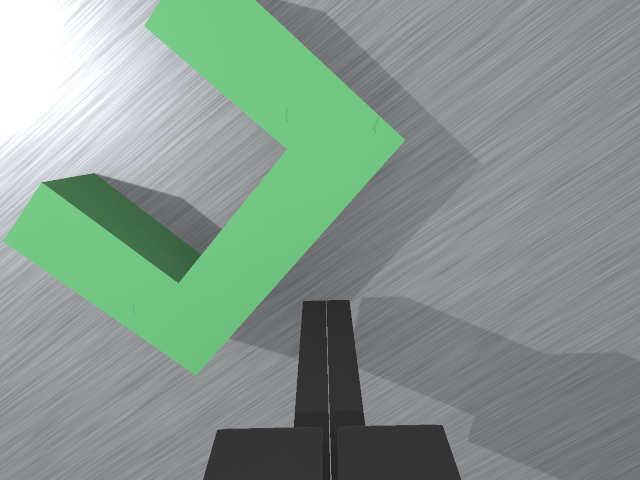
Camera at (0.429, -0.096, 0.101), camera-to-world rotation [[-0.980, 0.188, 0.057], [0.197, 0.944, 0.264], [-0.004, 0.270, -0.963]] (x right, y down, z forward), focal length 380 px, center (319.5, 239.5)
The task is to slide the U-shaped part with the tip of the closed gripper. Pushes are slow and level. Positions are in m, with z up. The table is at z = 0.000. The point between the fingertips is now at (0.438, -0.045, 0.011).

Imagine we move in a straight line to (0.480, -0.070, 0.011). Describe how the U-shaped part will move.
It slides, and turns clockwise by about 35° (seen from above).
